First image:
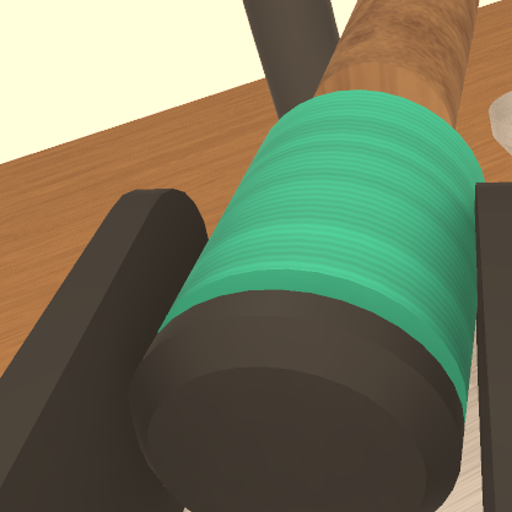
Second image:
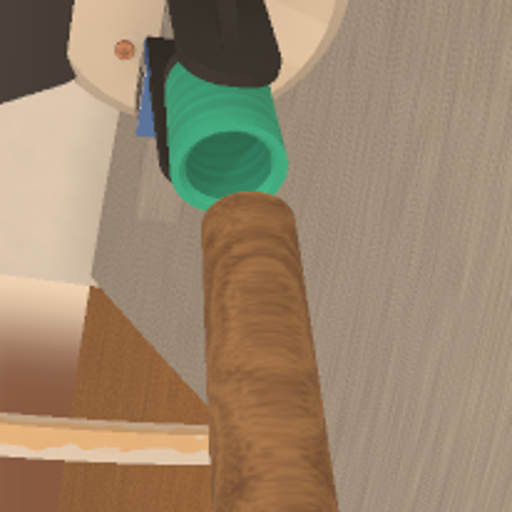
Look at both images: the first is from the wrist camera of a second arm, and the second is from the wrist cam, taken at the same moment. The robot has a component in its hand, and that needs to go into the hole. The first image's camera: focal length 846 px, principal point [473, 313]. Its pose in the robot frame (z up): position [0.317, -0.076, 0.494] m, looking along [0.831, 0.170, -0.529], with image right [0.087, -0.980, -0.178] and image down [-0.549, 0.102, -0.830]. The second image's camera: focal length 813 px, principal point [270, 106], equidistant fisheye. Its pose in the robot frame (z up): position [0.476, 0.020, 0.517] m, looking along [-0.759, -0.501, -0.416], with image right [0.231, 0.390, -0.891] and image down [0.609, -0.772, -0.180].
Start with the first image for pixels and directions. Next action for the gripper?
Swing the component's tail end 3 degrees further from the camera, pivoting on its tip. Move the component 1.0 mm to the right and 1.6 mm nearer to the camera. Then guide it straight in.
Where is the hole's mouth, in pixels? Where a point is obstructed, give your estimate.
[371, 200]
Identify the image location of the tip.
[380, 131]
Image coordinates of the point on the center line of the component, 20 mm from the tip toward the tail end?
[408, 42]
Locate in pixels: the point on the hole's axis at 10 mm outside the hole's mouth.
[388, 143]
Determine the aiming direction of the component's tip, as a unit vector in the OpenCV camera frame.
[-0.08, 0.67, -0.74]
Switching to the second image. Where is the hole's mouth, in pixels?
[229, 170]
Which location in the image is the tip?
[248, 225]
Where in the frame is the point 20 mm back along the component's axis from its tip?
[258, 331]
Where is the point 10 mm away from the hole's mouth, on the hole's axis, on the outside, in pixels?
[236, 212]
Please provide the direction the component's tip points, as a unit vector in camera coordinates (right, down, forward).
[-0.08, -0.59, 0.80]
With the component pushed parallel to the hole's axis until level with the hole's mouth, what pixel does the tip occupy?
[238, 164]
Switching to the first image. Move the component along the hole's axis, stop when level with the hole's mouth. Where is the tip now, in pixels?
[354, 210]
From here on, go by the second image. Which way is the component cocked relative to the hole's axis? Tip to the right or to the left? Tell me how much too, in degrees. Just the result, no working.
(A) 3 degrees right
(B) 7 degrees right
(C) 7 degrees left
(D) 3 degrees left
A
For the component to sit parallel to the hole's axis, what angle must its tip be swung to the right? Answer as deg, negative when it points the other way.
-3
